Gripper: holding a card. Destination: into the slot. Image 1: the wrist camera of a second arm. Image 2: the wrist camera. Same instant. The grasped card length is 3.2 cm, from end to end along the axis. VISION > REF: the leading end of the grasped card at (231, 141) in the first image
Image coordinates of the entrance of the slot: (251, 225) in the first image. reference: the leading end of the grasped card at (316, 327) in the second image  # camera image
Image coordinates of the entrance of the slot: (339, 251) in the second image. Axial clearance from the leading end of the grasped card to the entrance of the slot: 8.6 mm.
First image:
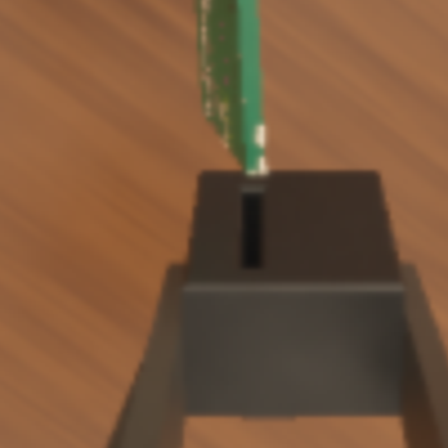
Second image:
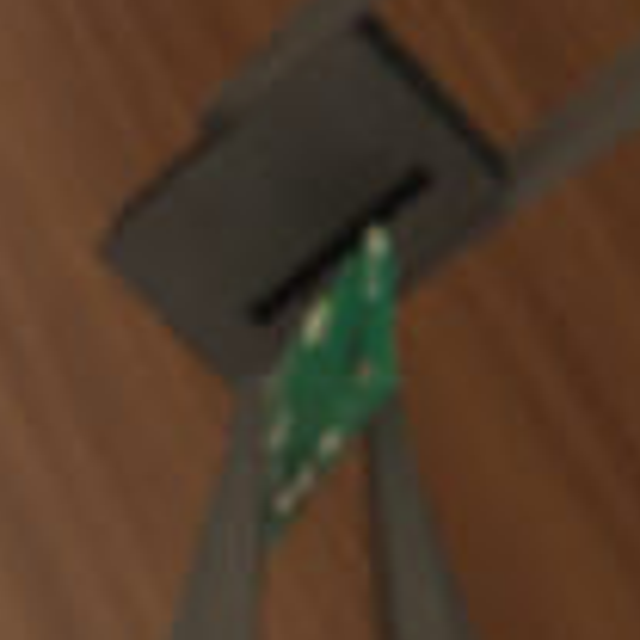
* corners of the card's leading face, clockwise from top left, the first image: (202, 114), (218, 112), (265, 173), (246, 176)
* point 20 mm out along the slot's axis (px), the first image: (250, 58)
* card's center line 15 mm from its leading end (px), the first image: (225, 17)
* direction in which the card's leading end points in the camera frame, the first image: [0.04, 0.90, 0.44]
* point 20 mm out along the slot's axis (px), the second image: (330, 326)
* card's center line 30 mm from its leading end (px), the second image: (306, 474)
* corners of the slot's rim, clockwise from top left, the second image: (245, 316), (420, 167), (436, 185), (261, 332)
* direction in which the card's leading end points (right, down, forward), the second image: [0.05, -0.44, 0.90]
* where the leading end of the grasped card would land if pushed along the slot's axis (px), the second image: (320, 296)
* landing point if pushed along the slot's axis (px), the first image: (232, 209)
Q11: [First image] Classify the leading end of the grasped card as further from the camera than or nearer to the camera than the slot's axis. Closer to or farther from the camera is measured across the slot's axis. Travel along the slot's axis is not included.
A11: further
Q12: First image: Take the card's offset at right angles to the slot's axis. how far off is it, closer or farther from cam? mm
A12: farther, 4.8 mm
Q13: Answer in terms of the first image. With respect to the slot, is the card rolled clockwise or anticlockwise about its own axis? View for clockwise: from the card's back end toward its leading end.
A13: anticlockwise
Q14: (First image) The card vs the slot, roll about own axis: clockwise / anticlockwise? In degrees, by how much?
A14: anticlockwise, 14°
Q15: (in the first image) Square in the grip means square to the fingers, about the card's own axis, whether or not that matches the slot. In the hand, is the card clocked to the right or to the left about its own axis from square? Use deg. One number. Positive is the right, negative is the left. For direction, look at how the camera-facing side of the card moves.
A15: -32
